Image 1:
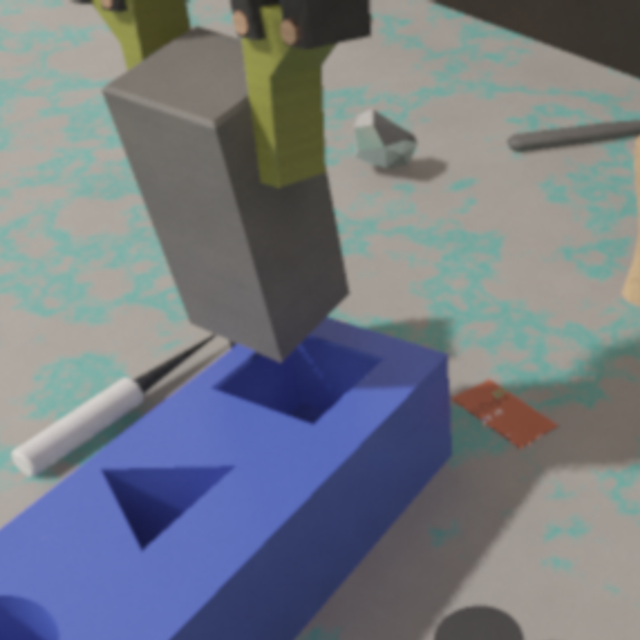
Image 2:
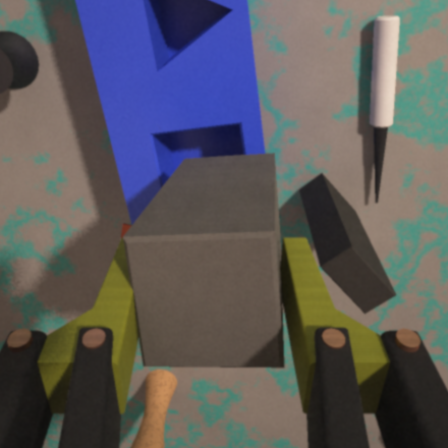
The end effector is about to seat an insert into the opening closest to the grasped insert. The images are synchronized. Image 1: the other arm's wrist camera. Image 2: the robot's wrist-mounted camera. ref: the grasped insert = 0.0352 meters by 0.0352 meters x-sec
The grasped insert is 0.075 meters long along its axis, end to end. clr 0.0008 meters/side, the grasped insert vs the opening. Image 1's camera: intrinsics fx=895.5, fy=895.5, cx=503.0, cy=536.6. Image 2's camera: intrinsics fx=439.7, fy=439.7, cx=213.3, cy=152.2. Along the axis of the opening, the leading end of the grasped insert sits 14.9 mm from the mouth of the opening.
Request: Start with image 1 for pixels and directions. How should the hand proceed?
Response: Swing the insert's tail end 3 degrees right and 8 degrees to the far side, pivoting on its tip. Roll it 2 degrees counterclockwise, as seen from its tail end. Shift the insert 4.7 mm right and 13.5 mm to the near side. Then guide it straight in.

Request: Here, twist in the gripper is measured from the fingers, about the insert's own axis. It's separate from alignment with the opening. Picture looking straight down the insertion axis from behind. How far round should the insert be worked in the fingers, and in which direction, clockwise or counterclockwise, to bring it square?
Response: 6° clockwise

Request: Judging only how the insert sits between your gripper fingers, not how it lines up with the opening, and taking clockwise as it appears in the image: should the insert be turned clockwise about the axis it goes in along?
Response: Yes
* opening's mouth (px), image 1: (299, 373)
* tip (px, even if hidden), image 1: (271, 311)
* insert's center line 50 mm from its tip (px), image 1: (230, 164)
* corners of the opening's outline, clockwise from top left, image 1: (214, 387), (287, 329), (380, 359), (313, 422)
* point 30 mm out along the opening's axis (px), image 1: (283, 287)
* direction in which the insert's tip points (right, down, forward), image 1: [0.01, 0.58, 0.82]
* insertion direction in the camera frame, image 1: [-0.01, 0.70, 0.72]
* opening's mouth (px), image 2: (202, 170)
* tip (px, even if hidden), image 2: (233, 197)
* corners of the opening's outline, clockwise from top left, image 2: (151, 135), (239, 124), (250, 204), (168, 212)
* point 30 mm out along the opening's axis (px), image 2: (195, 204)
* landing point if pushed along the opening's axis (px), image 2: (233, 181)
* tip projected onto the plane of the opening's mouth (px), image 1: (279, 351)

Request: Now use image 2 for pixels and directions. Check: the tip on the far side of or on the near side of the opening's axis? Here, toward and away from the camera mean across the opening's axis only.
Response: far side

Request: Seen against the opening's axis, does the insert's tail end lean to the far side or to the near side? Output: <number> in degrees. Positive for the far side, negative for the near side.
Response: -8

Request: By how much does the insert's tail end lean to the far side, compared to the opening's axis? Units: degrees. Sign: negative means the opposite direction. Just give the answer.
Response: -8
